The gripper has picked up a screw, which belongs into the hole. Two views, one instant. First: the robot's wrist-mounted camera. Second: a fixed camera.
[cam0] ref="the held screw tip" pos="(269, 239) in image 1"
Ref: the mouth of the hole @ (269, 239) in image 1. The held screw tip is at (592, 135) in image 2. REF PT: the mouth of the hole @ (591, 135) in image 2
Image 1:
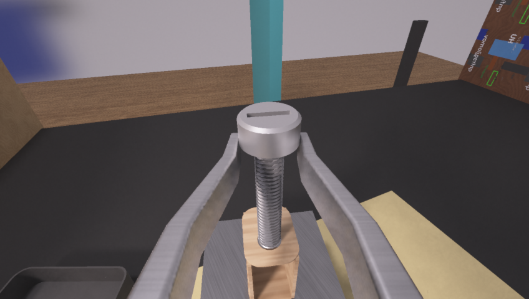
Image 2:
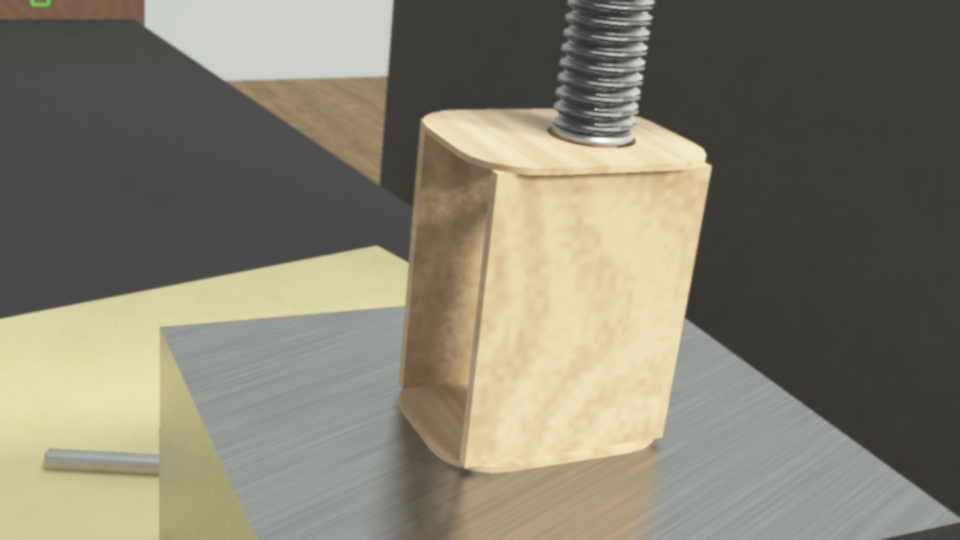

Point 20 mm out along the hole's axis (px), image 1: (269, 224)
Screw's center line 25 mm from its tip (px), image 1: (269, 220)
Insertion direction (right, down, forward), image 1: [0.01, 0.82, 0.58]
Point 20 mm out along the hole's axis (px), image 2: (603, 50)
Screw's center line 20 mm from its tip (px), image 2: (604, 50)
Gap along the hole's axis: 0 mm
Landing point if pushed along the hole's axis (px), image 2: (591, 135)
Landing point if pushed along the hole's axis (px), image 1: (269, 239)

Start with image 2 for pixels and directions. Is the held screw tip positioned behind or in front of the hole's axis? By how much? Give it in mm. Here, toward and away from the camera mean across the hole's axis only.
0 mm

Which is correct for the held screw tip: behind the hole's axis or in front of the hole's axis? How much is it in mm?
0 mm

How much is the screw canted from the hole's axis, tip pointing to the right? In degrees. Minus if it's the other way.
0

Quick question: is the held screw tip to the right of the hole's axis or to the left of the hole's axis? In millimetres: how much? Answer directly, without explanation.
0 mm

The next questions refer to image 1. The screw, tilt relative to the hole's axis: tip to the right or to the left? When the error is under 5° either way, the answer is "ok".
ok
